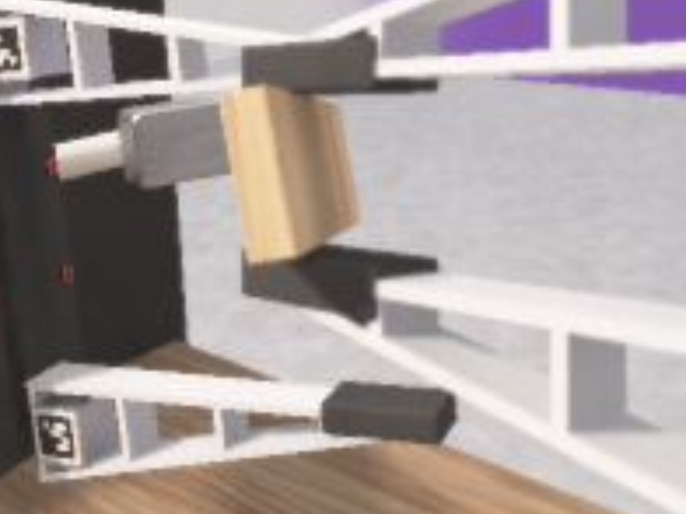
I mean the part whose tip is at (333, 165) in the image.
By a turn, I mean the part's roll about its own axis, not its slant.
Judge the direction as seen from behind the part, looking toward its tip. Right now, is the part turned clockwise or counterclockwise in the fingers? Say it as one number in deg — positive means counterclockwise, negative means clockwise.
+11.1
